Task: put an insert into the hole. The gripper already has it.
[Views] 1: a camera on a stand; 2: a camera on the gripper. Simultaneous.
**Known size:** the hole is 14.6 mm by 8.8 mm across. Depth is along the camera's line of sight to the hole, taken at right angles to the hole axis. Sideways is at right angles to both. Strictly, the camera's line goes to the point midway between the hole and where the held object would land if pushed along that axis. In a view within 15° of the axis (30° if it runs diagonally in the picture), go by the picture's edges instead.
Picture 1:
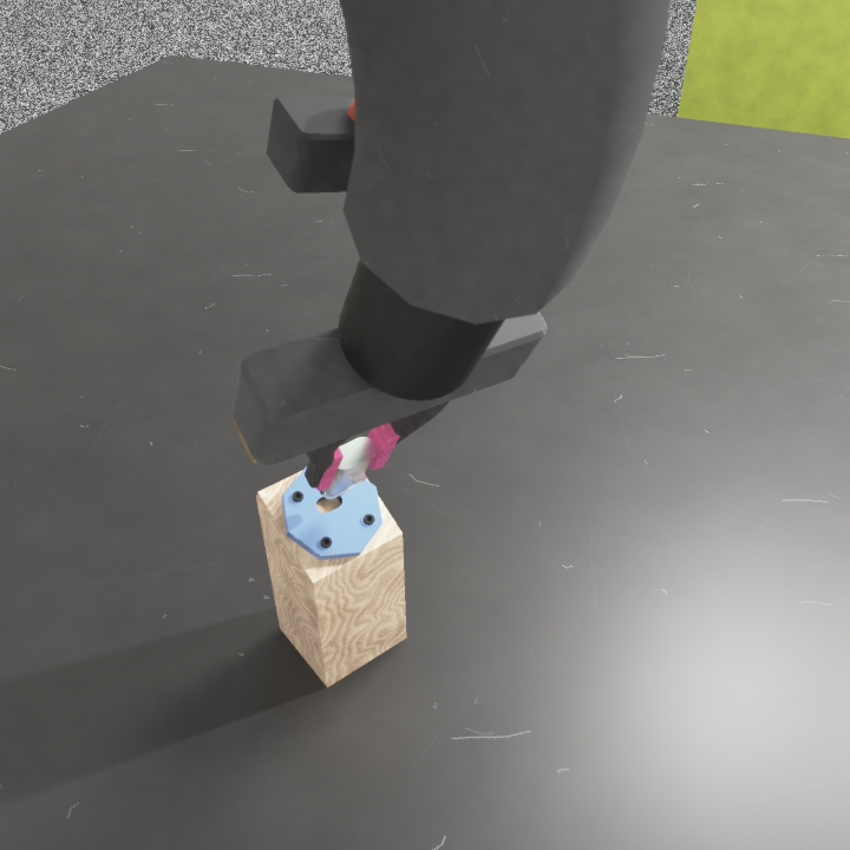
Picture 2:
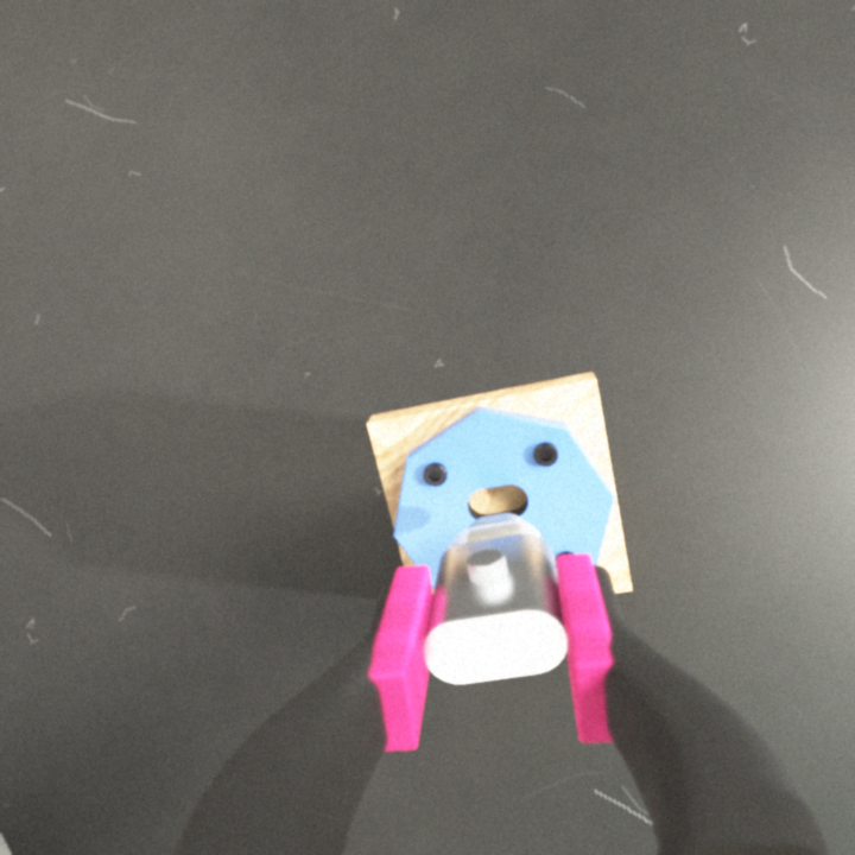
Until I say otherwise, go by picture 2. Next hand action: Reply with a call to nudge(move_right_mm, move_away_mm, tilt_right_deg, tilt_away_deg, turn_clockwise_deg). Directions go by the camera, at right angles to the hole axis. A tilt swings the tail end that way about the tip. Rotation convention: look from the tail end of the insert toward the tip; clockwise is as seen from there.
nudge(0.2, 0.0, 0, 0, 0)
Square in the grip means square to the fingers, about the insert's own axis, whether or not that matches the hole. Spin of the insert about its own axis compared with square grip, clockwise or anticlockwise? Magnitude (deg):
Anticlockwise, 5.5°
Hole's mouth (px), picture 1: [329, 502]
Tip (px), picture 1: [333, 493]
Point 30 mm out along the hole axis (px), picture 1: [340, 479]
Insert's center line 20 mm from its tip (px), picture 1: [341, 477]
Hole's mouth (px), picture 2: [497, 503]
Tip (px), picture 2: [496, 525]
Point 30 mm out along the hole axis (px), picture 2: [497, 561]
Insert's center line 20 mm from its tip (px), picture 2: [495, 567]
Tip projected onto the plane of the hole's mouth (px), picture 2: [496, 503]
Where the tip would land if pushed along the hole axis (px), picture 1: [328, 502]
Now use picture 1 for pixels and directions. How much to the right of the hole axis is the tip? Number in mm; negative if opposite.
-0.2
